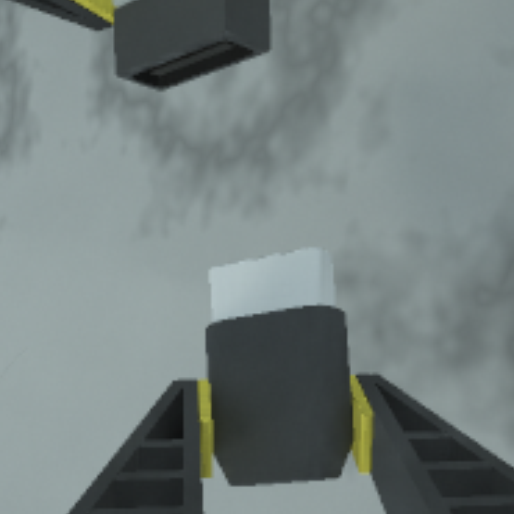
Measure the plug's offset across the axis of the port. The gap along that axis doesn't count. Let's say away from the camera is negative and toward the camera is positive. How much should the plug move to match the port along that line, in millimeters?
+13.4 mm
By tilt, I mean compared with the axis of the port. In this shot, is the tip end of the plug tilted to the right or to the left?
It's tilted to the left.
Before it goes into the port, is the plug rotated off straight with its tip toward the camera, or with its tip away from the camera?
It's rotated with its tip away from the camera.
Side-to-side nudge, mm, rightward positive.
-11.8 mm
